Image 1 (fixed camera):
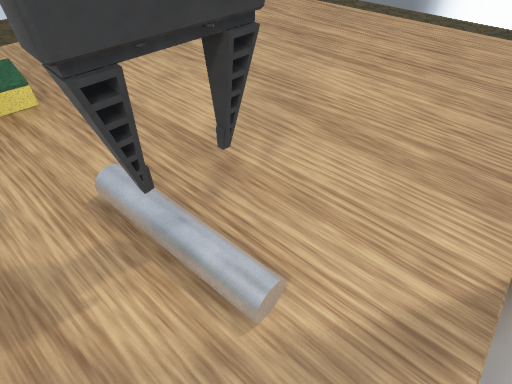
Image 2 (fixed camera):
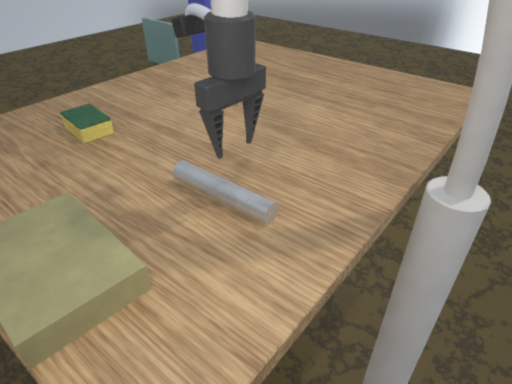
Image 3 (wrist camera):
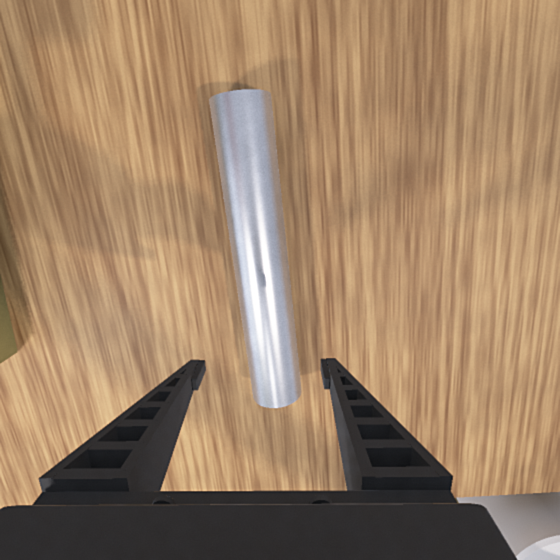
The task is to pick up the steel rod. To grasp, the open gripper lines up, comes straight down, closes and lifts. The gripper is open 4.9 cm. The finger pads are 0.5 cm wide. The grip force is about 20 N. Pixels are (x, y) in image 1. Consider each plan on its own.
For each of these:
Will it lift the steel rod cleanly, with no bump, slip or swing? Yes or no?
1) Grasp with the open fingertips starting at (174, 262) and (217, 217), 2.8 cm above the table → No
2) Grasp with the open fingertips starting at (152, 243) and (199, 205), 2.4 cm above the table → No
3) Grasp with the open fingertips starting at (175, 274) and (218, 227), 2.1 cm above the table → No
